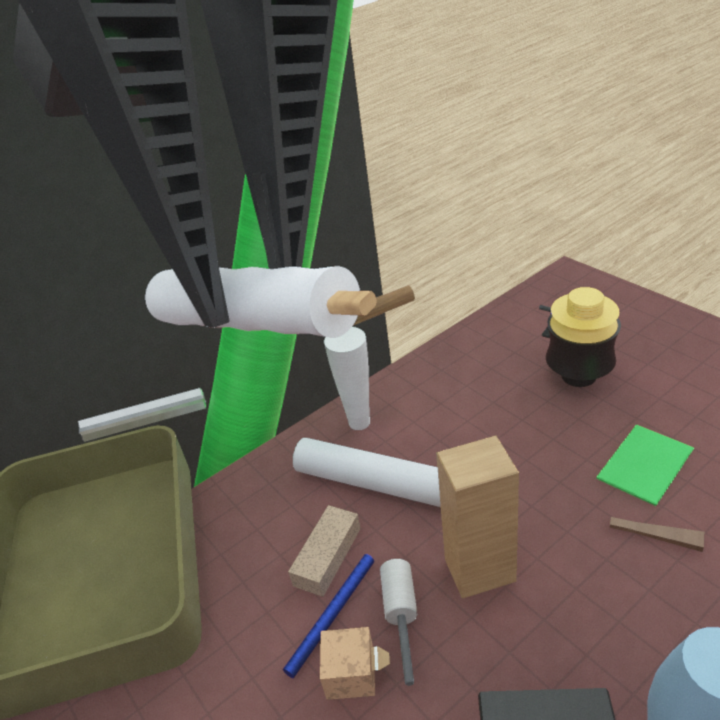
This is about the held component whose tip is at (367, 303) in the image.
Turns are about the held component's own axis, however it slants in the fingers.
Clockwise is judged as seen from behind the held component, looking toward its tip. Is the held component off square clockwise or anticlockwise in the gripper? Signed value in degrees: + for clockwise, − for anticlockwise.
17
